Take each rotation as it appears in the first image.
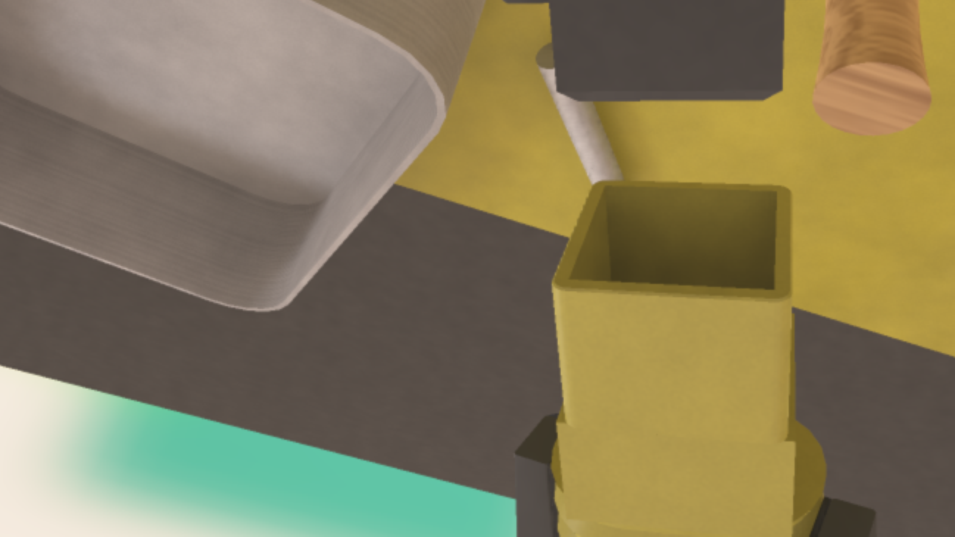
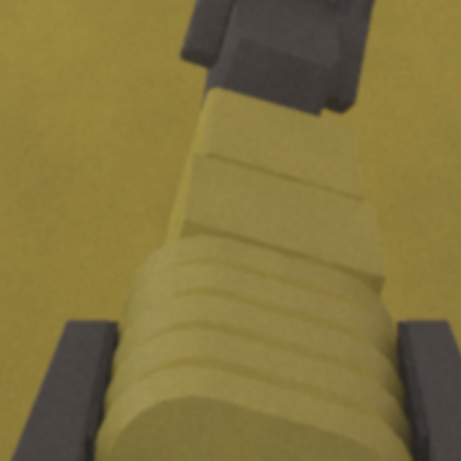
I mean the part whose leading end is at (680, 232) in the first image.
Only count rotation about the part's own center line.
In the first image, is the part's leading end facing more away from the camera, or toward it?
Toward
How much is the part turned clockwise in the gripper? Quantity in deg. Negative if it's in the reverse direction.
-16
